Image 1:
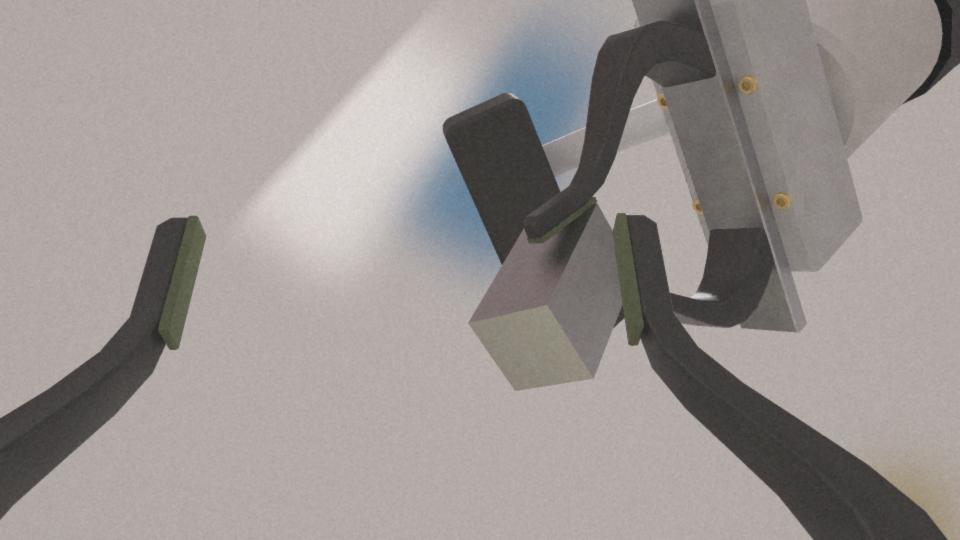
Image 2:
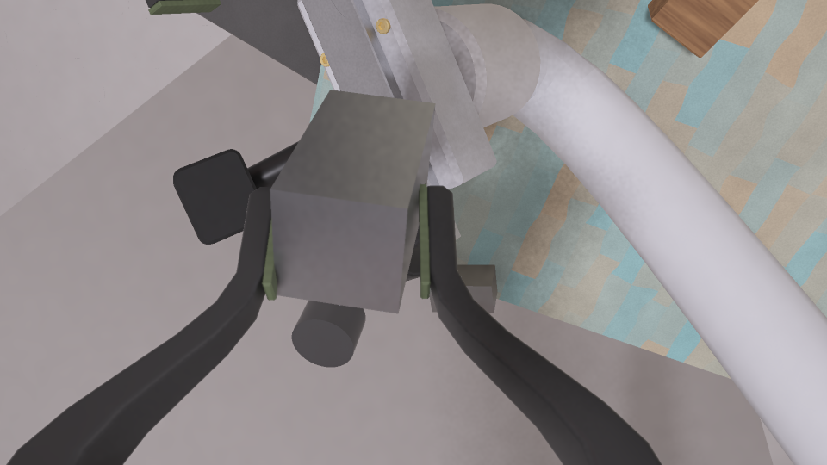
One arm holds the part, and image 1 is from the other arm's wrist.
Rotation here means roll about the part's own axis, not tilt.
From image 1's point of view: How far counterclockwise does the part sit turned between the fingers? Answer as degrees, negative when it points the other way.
5
